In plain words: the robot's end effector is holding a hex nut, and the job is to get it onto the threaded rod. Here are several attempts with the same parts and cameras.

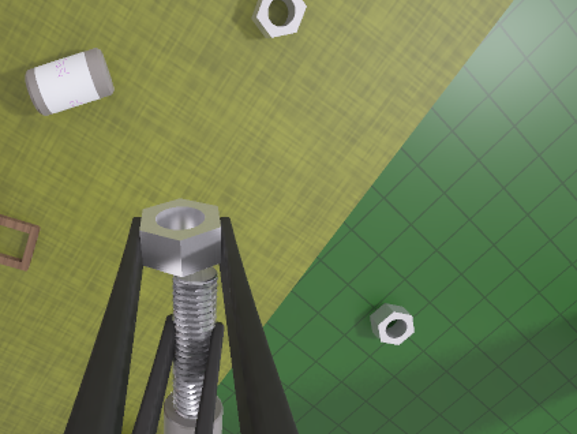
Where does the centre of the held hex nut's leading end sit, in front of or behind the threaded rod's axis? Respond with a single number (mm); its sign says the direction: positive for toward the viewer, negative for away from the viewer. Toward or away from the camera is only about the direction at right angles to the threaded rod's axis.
-1.7
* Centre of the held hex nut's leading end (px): (181, 253)
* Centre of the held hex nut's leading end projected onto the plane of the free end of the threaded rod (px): (181, 268)

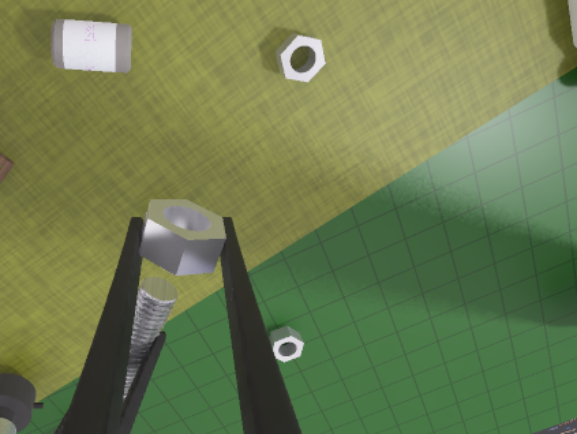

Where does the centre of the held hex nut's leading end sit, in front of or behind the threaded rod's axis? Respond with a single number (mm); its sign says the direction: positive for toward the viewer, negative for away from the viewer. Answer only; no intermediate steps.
16.6
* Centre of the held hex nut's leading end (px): (175, 252)
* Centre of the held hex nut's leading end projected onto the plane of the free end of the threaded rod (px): (148, 311)

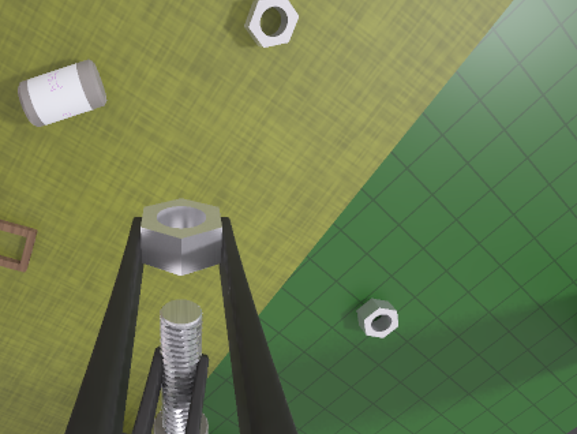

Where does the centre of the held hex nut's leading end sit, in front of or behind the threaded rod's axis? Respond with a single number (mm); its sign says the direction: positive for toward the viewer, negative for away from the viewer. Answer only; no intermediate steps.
0.0
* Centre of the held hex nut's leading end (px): (181, 252)
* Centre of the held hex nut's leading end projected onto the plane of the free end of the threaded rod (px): (181, 311)

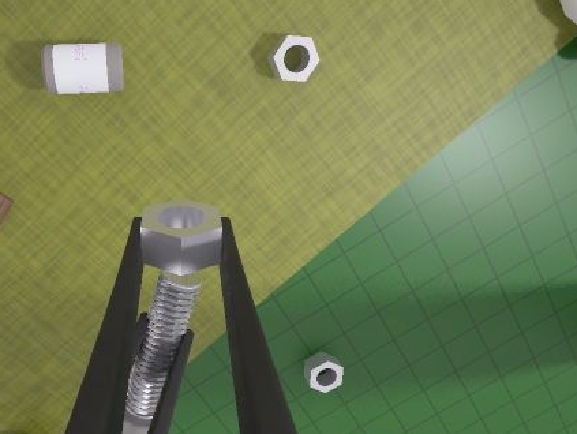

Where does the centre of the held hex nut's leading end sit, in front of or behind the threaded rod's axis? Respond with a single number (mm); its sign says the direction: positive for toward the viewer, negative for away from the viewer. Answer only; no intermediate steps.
3.0
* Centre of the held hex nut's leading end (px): (181, 252)
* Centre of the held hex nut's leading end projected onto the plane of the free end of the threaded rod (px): (174, 277)
